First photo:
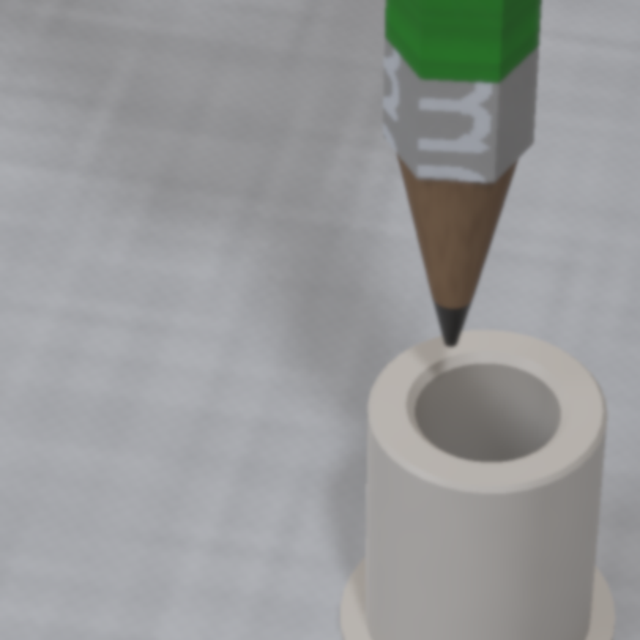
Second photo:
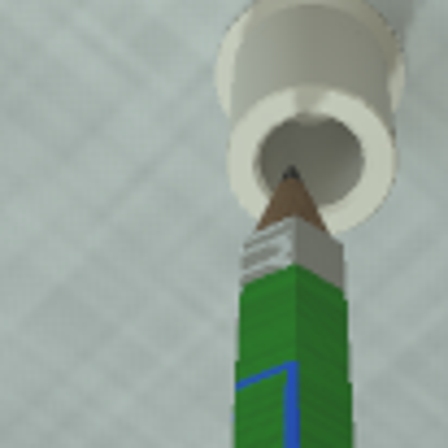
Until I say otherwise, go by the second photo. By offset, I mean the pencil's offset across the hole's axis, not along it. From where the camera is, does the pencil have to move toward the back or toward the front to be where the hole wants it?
back
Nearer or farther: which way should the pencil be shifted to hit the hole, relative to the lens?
Farther
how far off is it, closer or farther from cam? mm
closer, 2 mm
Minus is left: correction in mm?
2 mm
